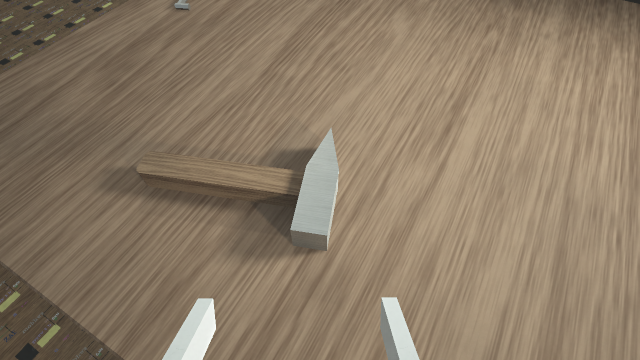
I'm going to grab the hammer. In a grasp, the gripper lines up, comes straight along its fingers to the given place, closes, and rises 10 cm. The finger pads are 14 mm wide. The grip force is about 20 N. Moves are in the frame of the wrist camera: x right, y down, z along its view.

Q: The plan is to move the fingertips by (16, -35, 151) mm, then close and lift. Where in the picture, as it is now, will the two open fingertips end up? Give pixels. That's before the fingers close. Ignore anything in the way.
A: (289, 201) and (368, 201)

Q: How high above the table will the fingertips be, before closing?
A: 22 mm

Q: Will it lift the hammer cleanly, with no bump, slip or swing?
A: Yes.

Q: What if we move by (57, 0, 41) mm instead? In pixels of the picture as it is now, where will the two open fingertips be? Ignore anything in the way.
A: (347, 281) and (474, 280)

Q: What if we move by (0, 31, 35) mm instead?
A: (236, 344) and (367, 344)
